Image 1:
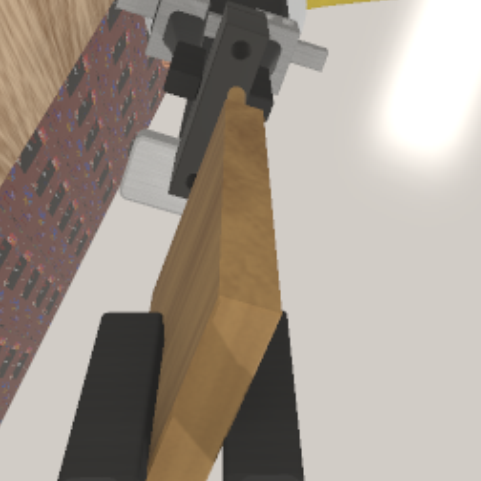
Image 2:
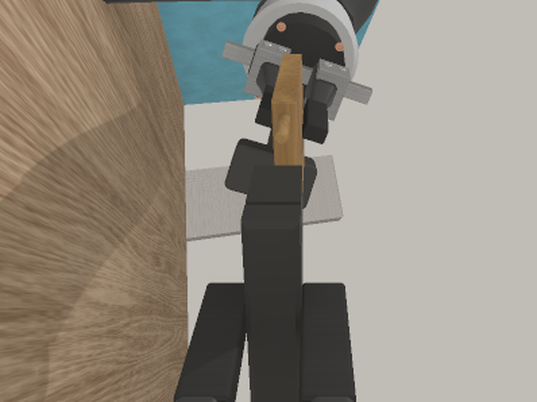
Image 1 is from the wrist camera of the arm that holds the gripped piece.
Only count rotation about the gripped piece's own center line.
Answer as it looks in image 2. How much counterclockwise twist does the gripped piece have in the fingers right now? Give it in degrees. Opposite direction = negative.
20
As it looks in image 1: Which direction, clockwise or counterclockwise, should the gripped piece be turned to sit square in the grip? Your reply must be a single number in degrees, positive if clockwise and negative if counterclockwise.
-20
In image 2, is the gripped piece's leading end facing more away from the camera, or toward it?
Toward
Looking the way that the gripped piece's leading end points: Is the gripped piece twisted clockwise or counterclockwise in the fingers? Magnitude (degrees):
20° clockwise
